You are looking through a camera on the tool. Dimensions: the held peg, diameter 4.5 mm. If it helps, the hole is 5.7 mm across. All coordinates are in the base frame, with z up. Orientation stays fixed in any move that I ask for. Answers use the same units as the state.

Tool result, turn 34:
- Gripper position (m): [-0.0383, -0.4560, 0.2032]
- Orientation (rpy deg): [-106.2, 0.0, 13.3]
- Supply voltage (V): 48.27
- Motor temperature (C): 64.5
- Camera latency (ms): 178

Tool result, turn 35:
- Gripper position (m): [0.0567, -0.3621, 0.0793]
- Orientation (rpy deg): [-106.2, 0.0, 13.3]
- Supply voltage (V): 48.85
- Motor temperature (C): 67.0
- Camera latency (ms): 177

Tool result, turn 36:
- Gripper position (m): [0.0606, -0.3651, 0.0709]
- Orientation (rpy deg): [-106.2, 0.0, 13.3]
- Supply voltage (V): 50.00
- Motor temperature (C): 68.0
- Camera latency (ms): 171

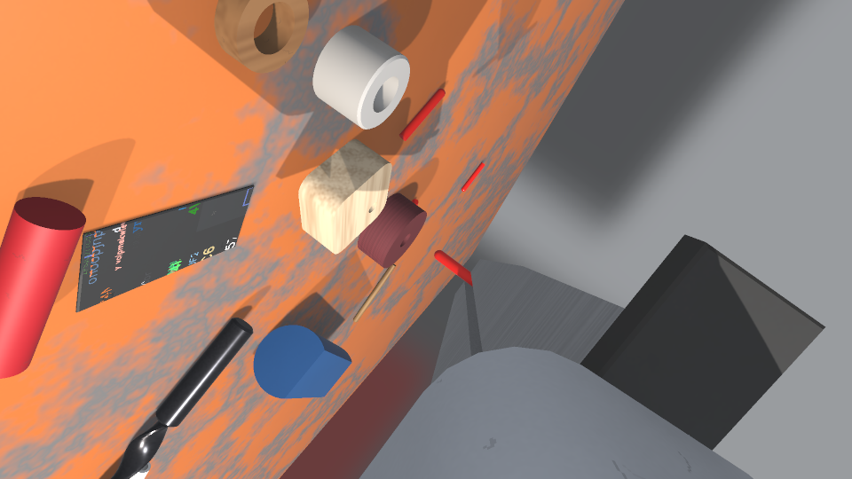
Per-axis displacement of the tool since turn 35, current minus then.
[0.0039, -0.0030, -0.0084]
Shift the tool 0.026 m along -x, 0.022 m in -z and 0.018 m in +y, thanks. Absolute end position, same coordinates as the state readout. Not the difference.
[0.0346, -0.3471, 0.0489]
